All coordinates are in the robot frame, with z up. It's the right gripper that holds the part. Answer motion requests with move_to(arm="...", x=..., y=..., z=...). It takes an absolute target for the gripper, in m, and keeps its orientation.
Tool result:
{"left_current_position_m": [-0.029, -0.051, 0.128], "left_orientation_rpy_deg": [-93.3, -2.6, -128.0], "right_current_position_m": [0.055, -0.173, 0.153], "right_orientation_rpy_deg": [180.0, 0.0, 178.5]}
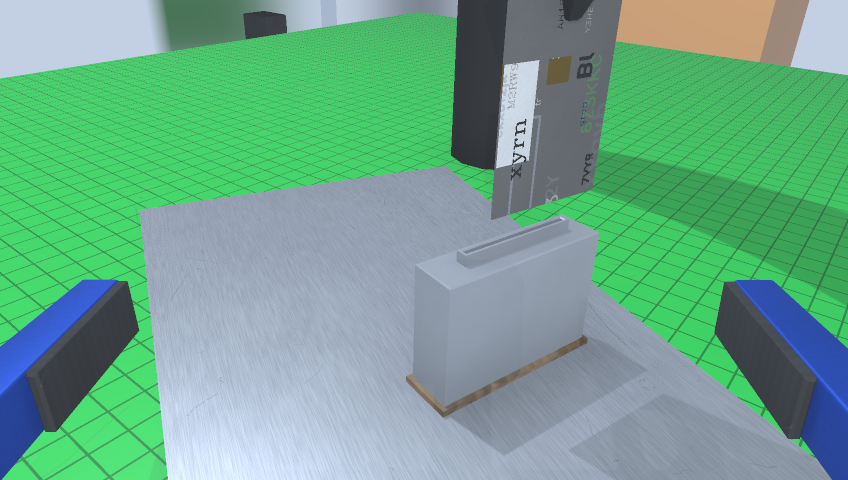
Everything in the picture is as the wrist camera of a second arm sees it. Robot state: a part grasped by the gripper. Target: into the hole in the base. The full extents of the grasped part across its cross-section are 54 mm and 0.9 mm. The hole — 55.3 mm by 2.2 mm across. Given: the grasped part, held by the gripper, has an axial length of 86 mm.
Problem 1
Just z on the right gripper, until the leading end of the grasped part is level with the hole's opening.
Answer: move_to(arm="right", x=0.055, y=-0.173, z=0.135)
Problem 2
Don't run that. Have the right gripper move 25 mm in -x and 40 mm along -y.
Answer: move_to(arm="right", x=0.030, y=-0.213, z=0.153)
